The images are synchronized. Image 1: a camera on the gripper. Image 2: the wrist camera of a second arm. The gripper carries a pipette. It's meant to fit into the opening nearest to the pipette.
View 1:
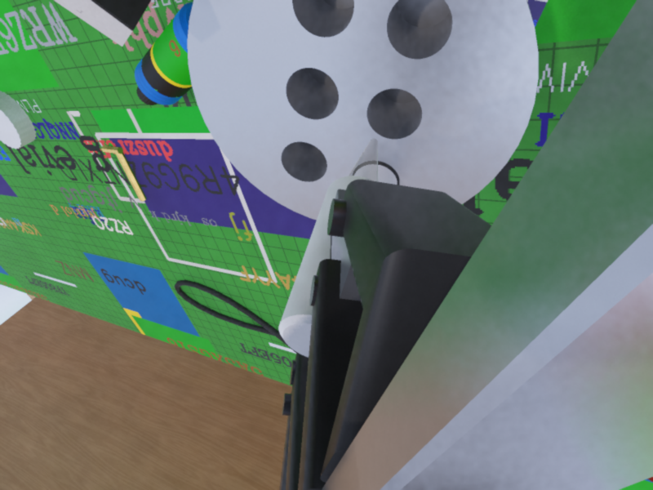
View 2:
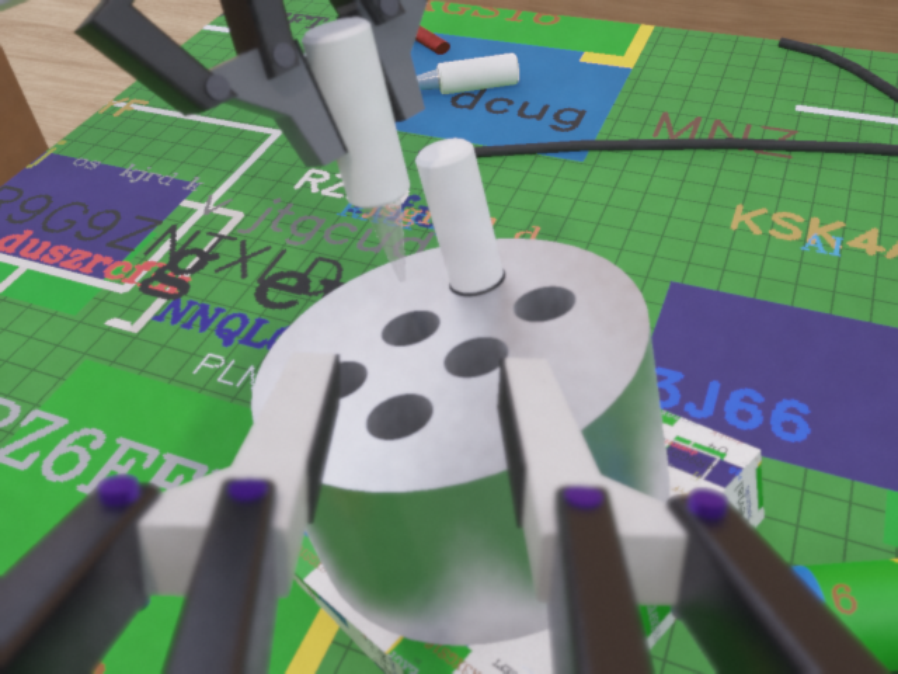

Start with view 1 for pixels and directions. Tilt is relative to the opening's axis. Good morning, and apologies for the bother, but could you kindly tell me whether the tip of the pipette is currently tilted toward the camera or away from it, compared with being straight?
Toward
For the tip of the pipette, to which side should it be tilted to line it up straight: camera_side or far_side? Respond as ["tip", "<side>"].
["tip", "far_side"]
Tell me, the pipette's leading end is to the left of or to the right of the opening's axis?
Left
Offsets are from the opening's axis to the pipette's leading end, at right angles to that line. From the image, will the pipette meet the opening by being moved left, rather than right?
No
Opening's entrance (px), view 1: (394, 115)
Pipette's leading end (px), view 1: (374, 141)
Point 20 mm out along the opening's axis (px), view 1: (384, 154)
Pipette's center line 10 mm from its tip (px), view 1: (367, 165)
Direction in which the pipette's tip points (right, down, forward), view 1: [0.23, -0.73, 0.64]
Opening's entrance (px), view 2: (410, 327)
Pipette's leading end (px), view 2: (402, 280)
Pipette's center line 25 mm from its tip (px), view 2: (376, 184)
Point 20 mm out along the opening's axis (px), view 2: (388, 260)
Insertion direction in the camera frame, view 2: [0.24, 0.80, 0.55]
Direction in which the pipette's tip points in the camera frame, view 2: [0.20, 0.82, 0.53]
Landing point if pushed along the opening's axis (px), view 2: (419, 331)
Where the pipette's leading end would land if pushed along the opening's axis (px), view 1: (382, 112)
